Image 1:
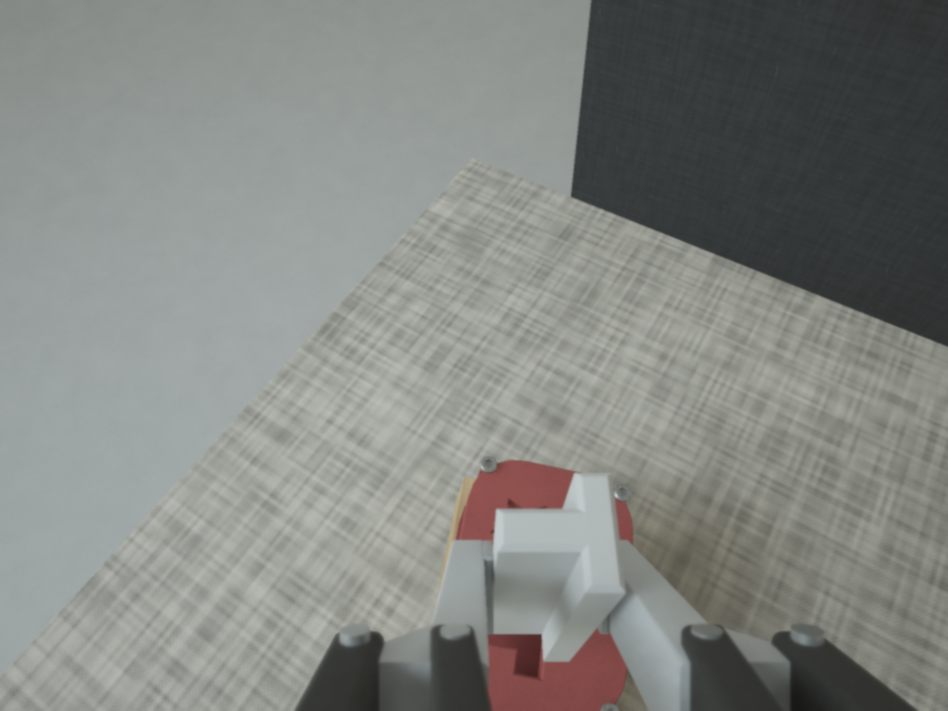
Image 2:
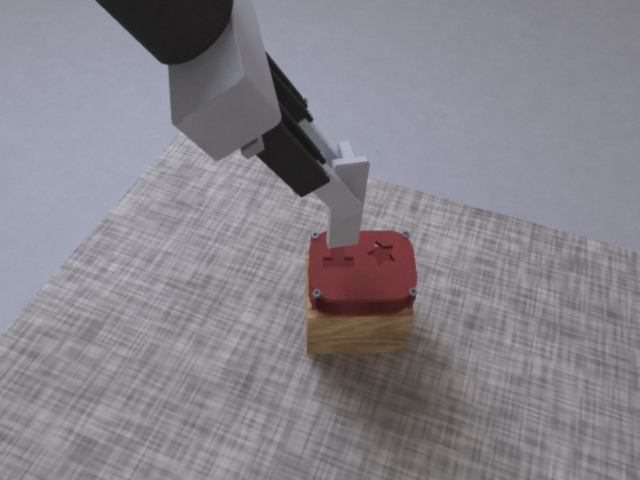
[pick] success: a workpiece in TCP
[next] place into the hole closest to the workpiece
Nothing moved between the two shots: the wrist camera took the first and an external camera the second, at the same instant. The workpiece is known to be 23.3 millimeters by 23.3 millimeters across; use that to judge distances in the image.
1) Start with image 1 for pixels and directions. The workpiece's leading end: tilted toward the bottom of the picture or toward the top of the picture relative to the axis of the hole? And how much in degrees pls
Down, 1.3°

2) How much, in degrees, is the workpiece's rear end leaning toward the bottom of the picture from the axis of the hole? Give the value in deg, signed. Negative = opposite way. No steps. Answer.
-1.3

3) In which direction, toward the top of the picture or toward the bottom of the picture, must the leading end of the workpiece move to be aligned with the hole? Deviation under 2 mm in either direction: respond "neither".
neither

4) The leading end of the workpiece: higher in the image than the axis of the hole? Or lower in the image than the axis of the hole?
Lower

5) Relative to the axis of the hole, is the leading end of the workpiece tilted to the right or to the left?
Right

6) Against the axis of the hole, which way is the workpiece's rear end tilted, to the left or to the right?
Left

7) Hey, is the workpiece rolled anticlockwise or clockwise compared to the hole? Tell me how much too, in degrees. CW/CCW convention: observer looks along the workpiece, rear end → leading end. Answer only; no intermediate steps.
Anticlockwise, 9.8°

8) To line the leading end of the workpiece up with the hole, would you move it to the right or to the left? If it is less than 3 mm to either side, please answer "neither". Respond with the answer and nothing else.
neither

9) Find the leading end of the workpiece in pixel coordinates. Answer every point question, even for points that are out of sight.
(527, 619)

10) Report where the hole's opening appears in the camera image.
(510, 631)

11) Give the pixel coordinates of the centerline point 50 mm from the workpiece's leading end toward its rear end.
(541, 578)

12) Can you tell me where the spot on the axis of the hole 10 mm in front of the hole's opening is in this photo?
(515, 626)

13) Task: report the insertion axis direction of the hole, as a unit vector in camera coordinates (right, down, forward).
[-0.13, 0.51, 0.85]

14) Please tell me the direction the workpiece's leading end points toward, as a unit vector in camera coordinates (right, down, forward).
[0.00, 0.54, 0.84]

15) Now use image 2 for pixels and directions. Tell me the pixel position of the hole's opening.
(338, 253)

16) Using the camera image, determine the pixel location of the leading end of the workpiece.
(339, 235)

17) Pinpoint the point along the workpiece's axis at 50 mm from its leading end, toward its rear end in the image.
(344, 191)

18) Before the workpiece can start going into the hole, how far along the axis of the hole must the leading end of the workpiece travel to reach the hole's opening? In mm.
29.6 mm

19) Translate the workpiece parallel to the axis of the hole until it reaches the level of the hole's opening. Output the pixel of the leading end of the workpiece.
(337, 253)

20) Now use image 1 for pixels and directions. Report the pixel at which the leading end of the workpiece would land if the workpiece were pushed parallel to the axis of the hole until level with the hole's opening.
(510, 634)
